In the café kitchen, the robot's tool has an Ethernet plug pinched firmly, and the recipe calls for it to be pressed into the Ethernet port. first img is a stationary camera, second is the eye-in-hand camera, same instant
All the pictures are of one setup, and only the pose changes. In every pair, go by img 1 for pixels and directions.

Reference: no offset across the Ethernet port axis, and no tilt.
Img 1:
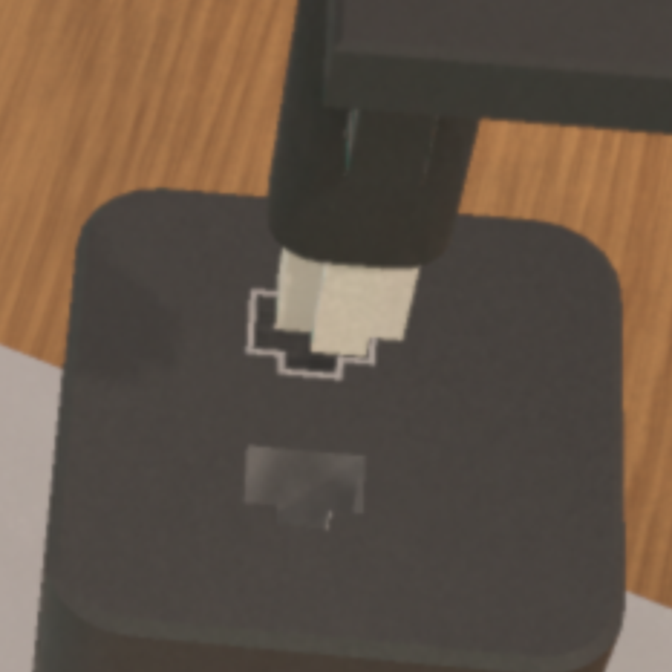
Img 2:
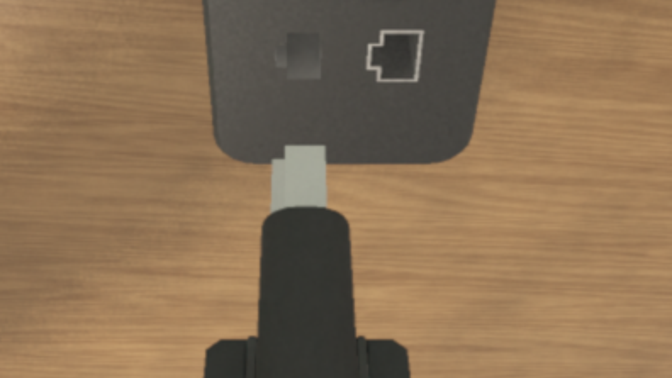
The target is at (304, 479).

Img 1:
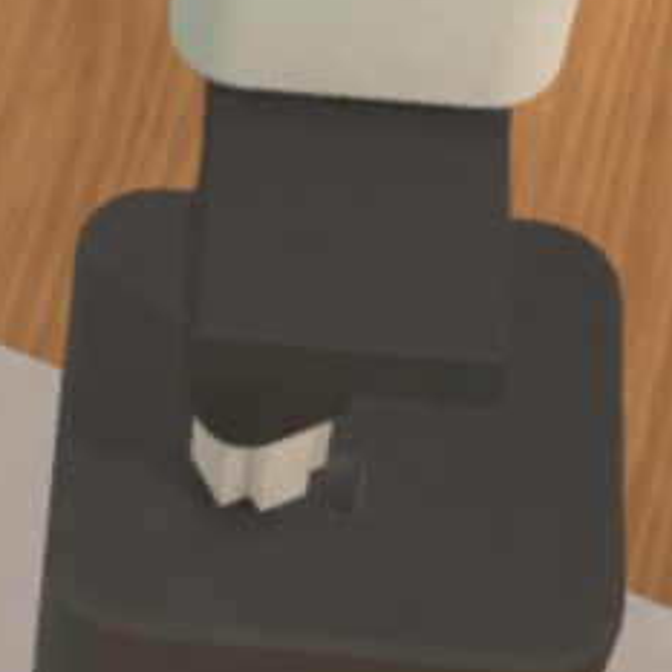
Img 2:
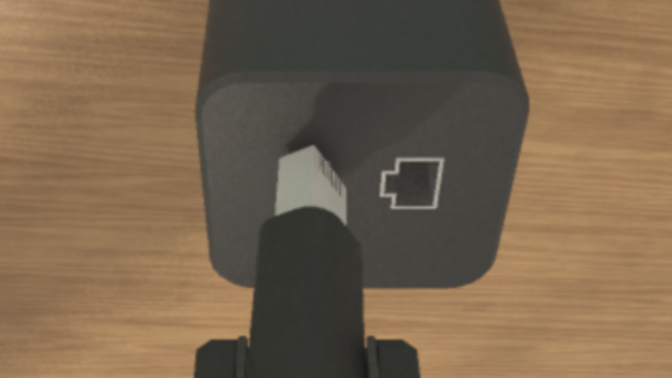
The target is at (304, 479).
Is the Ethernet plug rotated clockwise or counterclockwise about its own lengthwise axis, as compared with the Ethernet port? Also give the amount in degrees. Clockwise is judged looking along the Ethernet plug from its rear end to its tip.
counterclockwise, 30 degrees
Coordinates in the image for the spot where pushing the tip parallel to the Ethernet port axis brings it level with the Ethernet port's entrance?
(255, 470)

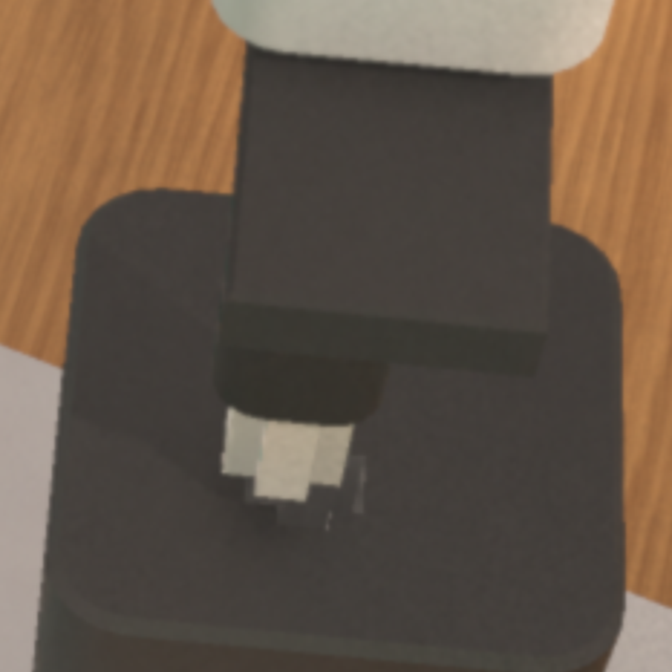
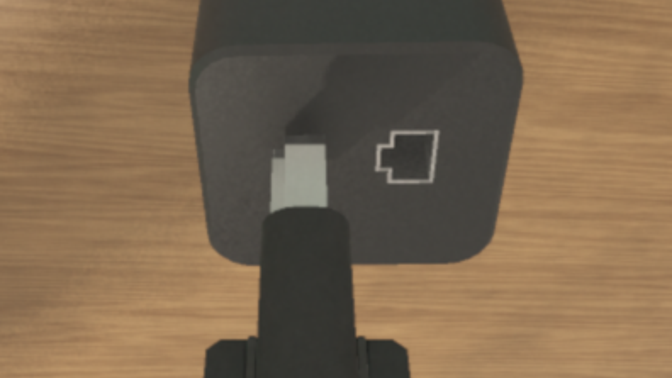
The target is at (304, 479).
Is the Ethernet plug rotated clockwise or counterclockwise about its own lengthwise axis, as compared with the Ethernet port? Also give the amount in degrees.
clockwise, 1 degree
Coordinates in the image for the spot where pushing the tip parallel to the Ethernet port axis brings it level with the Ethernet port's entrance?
(278, 477)

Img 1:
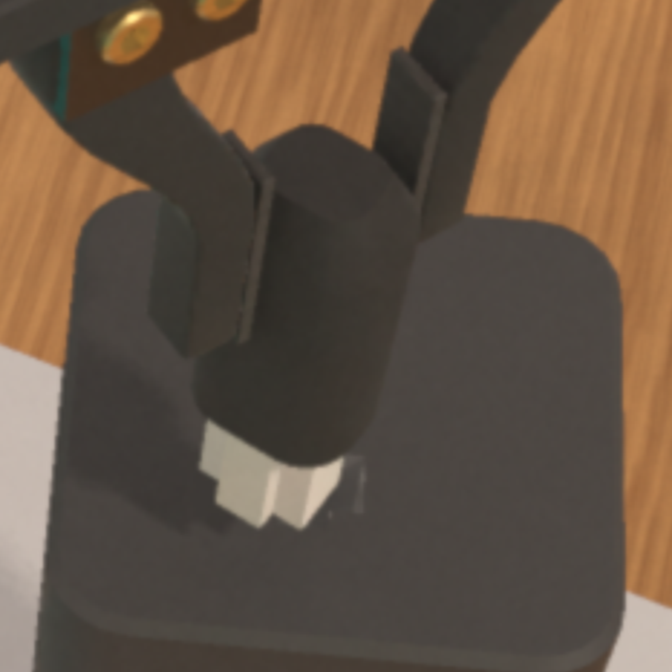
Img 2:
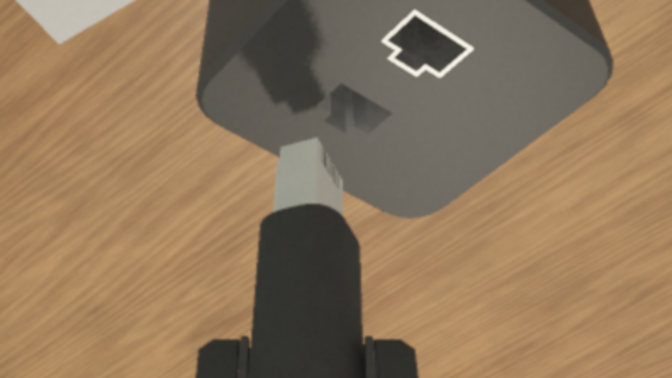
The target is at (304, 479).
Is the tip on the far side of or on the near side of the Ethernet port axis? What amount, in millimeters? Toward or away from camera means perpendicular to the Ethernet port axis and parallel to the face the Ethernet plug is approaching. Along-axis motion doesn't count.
near side, 7.2 mm
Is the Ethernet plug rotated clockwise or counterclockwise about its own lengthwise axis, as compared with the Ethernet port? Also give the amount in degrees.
clockwise, 30 degrees
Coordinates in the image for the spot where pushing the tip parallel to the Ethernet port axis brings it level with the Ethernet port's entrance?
(258, 532)

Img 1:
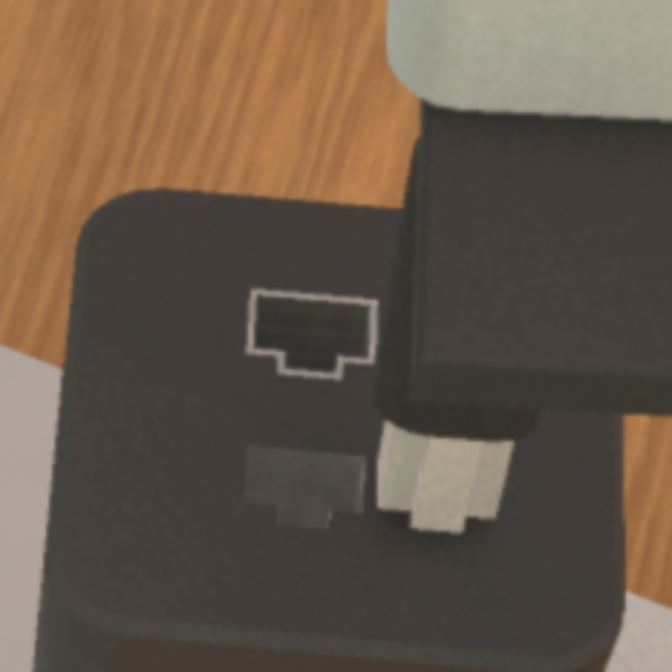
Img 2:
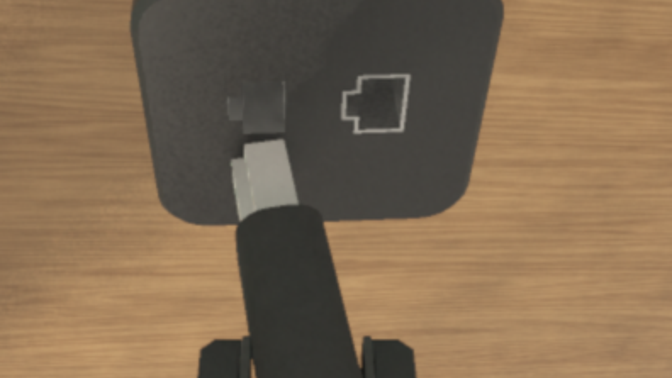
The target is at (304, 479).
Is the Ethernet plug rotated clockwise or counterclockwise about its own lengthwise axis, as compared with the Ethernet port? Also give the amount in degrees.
0 degrees
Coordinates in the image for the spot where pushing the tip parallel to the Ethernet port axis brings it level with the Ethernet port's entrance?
(435, 492)

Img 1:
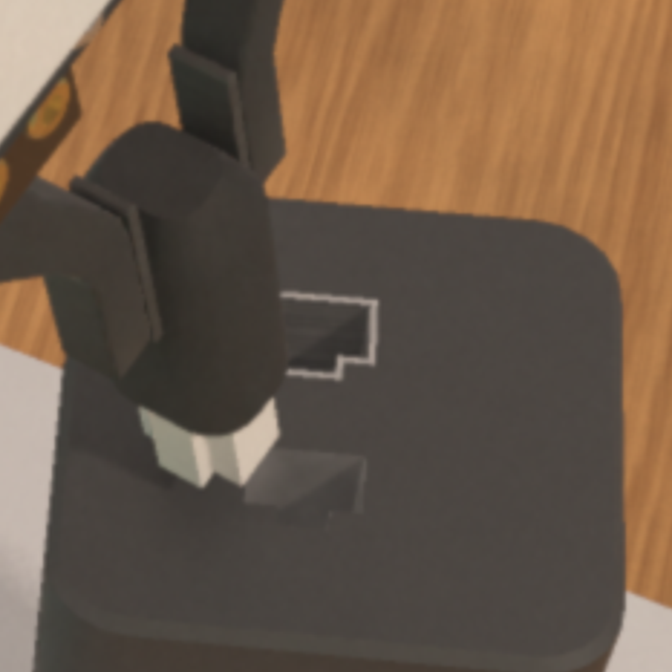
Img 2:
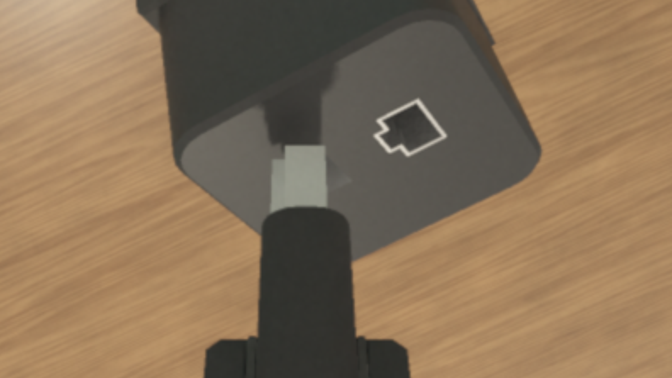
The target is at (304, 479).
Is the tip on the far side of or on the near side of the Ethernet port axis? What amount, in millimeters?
0.0 mm
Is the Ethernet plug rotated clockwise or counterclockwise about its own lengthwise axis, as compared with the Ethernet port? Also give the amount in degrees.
clockwise, 30 degrees
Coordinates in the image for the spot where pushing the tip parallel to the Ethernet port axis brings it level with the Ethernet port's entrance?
(207, 462)
